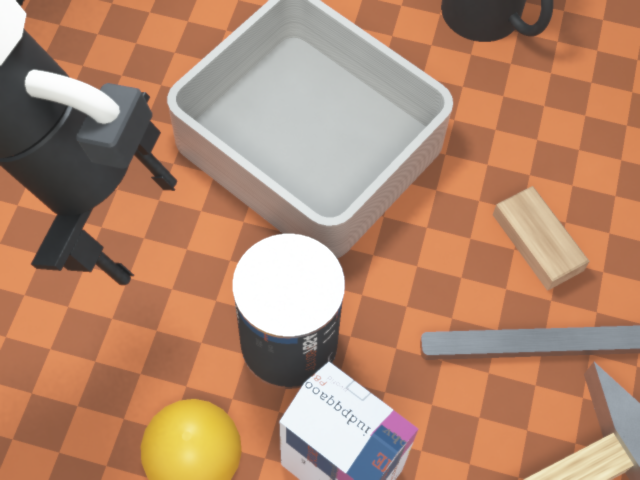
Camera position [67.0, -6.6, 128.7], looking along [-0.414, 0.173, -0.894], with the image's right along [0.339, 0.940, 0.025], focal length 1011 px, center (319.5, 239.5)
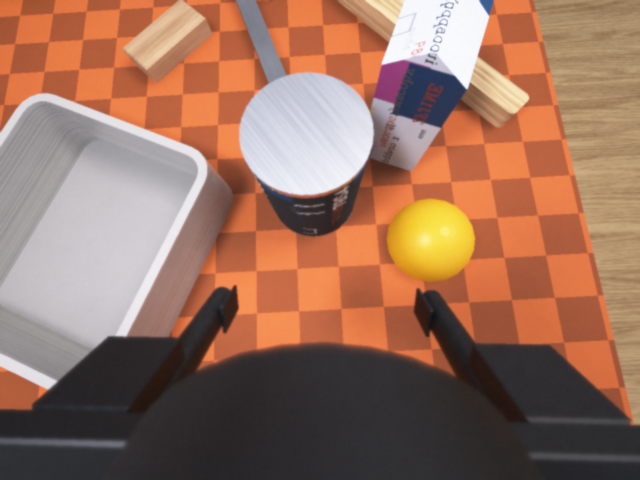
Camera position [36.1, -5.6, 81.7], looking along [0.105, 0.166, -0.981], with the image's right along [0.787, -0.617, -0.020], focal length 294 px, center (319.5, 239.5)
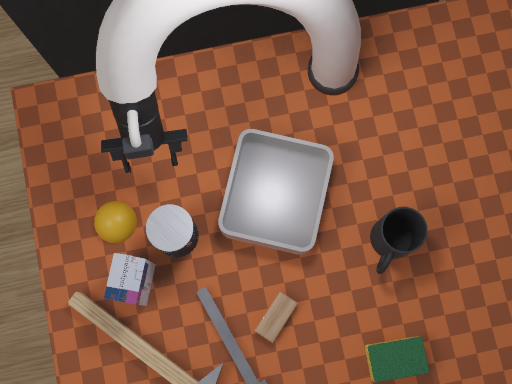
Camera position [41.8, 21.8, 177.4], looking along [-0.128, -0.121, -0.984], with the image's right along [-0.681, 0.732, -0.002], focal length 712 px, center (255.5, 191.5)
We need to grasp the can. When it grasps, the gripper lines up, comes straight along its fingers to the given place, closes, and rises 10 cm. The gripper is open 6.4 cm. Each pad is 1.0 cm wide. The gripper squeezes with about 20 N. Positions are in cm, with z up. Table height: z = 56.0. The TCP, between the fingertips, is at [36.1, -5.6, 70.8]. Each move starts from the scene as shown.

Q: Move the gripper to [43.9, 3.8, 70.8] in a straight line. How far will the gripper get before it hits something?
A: All the way

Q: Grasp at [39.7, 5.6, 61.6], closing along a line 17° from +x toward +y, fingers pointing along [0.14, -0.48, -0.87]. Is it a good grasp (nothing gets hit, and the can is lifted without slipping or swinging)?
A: No.

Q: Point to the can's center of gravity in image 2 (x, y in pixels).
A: [311, 172]

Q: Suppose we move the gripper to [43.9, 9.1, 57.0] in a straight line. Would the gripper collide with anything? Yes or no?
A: Yes

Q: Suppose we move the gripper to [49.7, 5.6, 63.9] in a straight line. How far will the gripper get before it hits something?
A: About 9.9 cm
